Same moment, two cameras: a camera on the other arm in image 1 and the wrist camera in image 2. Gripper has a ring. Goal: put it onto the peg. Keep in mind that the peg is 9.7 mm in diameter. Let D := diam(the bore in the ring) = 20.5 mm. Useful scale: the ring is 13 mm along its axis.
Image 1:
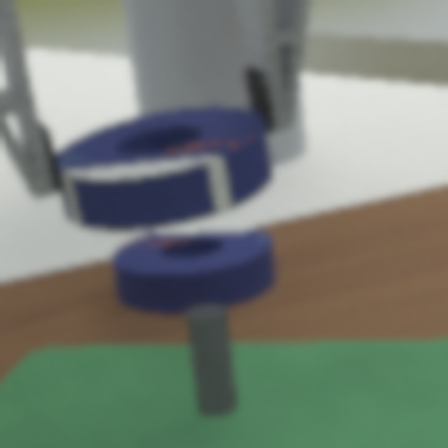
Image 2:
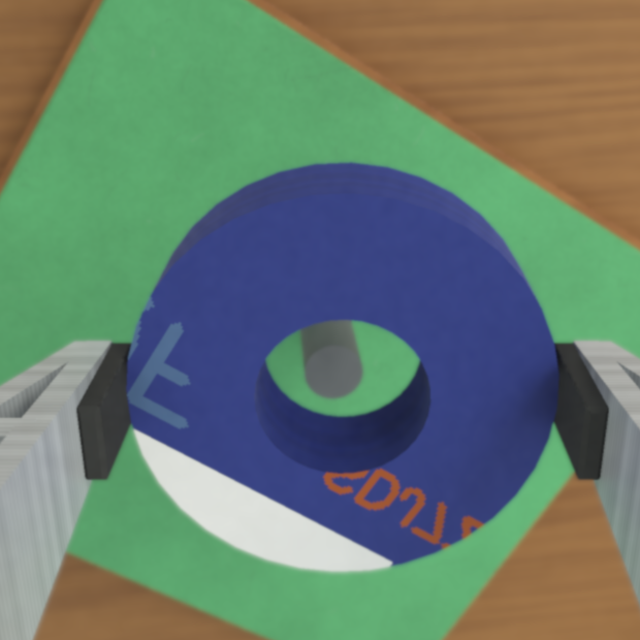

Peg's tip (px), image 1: (206, 311)
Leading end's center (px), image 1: (169, 191)
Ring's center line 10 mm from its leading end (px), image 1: (161, 152)
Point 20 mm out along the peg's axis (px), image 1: (196, 229)
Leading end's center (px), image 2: (342, 348)
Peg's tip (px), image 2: (333, 372)
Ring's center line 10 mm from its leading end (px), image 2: (342, 387)
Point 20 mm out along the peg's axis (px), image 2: (344, 436)
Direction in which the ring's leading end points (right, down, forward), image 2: [0.00, -0.36, 0.93]
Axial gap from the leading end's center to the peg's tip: 25.4 mm
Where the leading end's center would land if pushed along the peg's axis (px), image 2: (328, 279)
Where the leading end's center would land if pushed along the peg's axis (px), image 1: (181, 293)
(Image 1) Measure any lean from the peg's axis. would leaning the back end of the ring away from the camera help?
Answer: yes
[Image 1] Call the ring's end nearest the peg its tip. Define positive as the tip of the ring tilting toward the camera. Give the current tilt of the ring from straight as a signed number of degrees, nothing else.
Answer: -4
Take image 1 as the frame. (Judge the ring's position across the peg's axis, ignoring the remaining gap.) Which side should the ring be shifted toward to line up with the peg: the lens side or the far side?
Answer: the lens side
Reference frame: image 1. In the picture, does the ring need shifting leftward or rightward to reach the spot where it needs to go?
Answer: It needs shifting rightward.
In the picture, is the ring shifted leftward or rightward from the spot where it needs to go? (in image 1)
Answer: It's shifted leftward.
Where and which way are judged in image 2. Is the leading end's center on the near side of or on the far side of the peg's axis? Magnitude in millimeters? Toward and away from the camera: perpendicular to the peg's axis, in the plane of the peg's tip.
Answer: 16.3 mm to the near side
